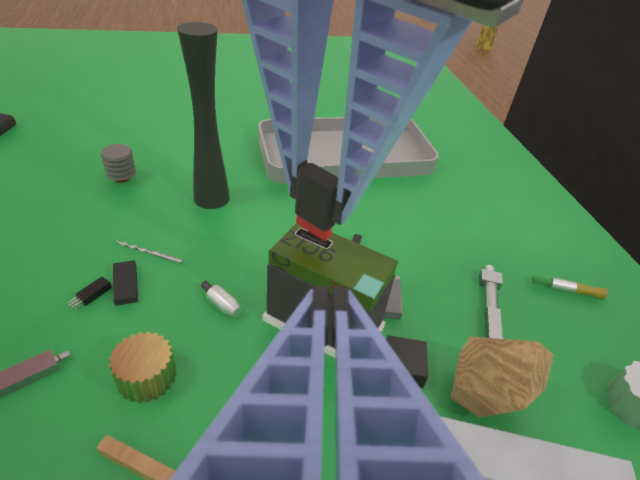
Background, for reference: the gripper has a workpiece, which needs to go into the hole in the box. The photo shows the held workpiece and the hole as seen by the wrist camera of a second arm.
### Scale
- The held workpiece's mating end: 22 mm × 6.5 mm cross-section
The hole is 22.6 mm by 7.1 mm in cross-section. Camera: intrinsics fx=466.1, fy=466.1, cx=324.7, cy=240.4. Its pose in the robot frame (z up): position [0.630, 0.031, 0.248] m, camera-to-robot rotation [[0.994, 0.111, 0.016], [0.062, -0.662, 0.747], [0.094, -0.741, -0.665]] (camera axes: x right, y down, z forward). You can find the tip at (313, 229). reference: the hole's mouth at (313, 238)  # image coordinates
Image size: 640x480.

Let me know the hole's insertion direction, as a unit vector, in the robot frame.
[0.00, 0.00, -1.00]
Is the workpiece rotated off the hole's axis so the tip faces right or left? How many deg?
1° left
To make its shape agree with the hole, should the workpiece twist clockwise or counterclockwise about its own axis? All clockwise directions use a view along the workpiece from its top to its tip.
counterclockwise
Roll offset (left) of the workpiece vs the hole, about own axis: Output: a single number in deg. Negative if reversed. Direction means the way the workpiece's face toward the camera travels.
+8
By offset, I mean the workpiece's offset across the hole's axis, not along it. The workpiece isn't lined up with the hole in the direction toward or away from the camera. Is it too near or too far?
Too near
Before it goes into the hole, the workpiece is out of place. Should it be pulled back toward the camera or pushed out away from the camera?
Pushed out
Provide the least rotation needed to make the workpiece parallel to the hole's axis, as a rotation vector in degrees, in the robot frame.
[-4, -1, 0]
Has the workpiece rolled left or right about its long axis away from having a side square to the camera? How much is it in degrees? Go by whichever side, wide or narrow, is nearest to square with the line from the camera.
33° left
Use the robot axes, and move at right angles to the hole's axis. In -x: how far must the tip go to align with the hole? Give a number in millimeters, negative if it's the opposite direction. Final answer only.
-1
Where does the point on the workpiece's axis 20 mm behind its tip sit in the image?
(316, 203)
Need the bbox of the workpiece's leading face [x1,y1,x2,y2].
[294, 217, 331, 241]
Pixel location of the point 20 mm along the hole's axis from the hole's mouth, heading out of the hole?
(316, 211)
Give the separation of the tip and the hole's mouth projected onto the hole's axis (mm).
10
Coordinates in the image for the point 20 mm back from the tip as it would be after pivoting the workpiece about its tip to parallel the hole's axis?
(315, 201)
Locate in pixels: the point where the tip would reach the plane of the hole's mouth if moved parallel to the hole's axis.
(311, 242)
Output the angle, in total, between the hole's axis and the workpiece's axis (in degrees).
5
